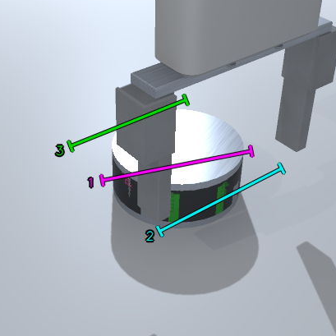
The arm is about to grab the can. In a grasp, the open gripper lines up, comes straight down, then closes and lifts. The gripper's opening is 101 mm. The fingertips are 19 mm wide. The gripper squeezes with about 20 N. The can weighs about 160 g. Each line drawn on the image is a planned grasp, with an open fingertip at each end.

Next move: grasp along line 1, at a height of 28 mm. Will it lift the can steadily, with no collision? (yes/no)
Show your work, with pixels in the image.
Open fingertips: [102, 180] and [251, 151]
Way in: clear.
The fingers overlap it by 7 mm from their tips.
Width at the pads: 83 mm
Once gripped, the pads press on it about 10° from head-on.
Weight: about 160 g
Center of mass: [176, 165], 14 mm horizontally from the middle of where it's gripped
The pads can hold that.
Answer: yes
